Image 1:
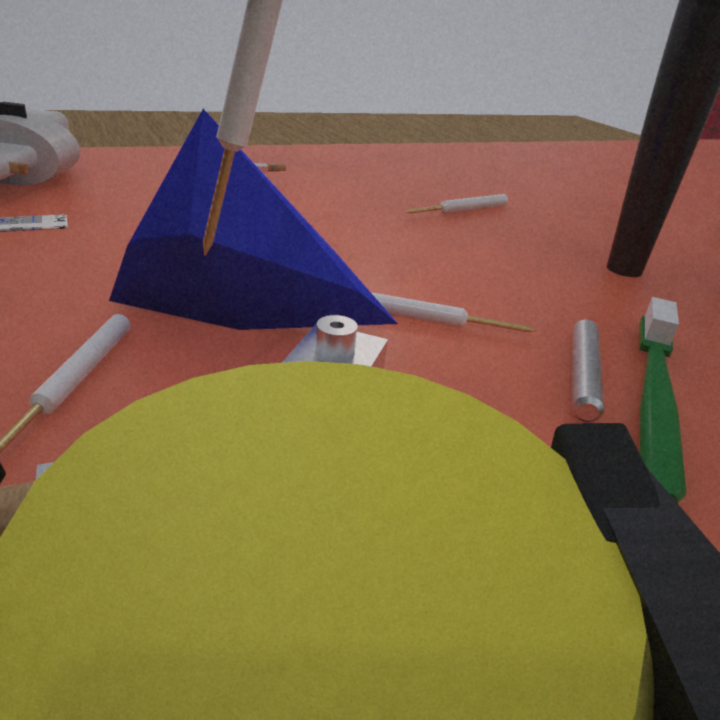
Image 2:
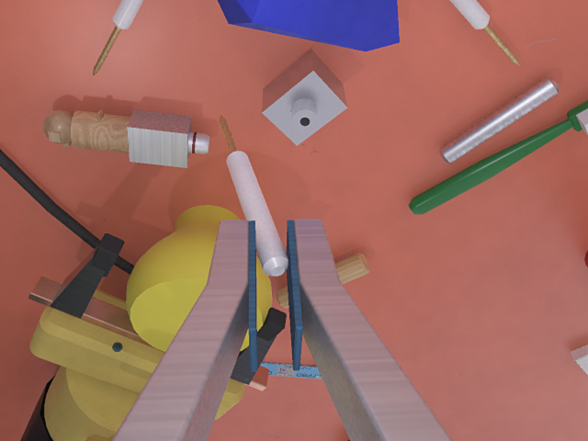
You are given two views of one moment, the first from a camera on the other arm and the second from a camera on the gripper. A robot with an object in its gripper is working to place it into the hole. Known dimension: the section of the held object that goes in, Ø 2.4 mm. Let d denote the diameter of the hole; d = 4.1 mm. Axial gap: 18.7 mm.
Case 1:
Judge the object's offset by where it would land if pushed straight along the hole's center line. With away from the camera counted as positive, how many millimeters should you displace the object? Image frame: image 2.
12.3 mm

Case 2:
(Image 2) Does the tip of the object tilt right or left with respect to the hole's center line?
Left

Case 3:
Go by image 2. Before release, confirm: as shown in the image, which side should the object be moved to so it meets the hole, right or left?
Right
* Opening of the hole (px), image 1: [337, 324]
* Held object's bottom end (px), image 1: [204, 255]
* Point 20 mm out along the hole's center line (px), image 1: [342, 256]
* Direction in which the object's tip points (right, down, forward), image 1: [-0.32, 0.87, 0.38]
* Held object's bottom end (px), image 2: [220, 115]
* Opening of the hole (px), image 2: [305, 121]
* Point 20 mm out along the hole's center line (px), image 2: [307, 149]
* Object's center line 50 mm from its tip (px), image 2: [252, 201]
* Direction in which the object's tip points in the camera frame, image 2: [-0.29, -0.65, 0.70]
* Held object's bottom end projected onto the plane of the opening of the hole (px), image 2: [224, 90]
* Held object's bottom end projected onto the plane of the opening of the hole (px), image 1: [207, 320]

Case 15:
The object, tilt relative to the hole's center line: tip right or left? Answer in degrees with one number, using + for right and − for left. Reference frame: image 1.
-14

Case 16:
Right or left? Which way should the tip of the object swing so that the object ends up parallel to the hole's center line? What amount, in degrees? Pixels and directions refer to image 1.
Right, 14 degrees
